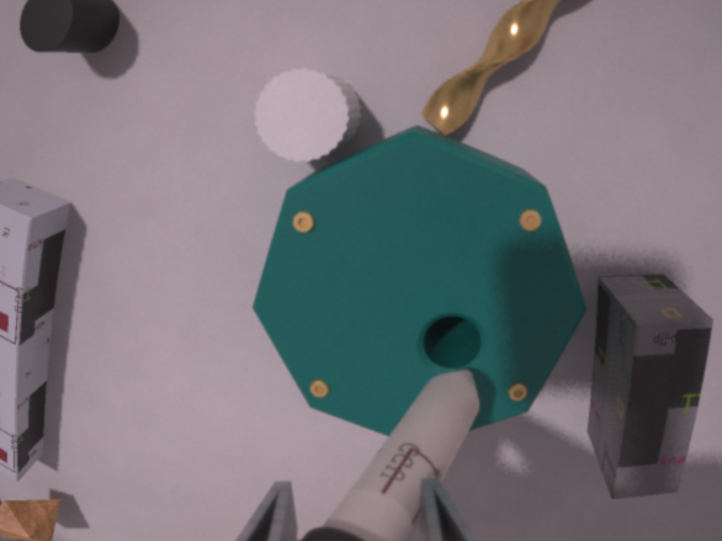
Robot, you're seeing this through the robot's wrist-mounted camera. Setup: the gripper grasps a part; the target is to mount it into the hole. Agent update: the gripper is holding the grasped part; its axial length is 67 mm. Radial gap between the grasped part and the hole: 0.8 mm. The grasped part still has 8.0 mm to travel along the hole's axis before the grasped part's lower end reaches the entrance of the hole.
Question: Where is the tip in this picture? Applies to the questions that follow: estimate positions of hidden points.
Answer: (465, 375)

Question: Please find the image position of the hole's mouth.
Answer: (452, 345)

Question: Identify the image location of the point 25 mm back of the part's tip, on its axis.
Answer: (429, 435)

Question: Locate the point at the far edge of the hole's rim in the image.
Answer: (454, 371)

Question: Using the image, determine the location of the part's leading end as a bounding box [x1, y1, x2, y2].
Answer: [459, 369, 472, 381]

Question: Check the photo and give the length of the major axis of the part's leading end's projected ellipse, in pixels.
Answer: 13 px

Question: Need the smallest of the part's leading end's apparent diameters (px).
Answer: 11 px

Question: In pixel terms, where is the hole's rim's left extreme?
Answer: (423, 348)

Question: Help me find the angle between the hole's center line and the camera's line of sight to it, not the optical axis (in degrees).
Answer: 26°

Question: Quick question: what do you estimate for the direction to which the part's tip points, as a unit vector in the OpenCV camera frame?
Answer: [0.46, -0.45, 0.77]

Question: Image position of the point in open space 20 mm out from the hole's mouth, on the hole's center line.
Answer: (454, 387)

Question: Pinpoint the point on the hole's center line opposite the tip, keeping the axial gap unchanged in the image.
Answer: (453, 361)

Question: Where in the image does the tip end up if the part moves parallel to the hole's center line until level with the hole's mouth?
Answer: (464, 359)

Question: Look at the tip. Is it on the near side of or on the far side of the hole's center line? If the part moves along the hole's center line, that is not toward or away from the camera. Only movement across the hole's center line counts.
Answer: Far side

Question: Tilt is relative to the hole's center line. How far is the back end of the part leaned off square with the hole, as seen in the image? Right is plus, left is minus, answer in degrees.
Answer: -19°

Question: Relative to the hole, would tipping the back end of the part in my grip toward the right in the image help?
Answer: Yes
